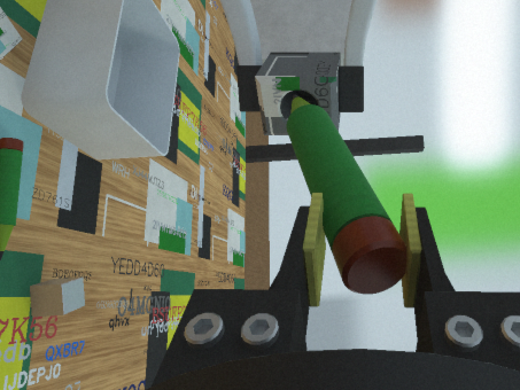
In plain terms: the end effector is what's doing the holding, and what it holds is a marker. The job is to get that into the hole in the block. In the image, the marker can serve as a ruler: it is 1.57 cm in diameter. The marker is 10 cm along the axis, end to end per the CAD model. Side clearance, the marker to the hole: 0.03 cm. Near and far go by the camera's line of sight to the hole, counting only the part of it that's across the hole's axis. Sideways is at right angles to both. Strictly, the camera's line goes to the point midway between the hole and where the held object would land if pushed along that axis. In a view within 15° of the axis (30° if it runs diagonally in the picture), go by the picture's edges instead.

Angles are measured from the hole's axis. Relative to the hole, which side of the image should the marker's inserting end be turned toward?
Right

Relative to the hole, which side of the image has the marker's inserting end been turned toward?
Left

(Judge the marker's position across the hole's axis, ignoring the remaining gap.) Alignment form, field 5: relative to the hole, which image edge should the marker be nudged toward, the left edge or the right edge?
Right edge

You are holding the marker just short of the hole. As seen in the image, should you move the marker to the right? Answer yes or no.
Yes

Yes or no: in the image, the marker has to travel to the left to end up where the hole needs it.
No

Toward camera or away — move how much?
5.1 mm away from the camera.

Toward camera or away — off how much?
5.1 mm toward the camera.

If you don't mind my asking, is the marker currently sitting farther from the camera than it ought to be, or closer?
closer
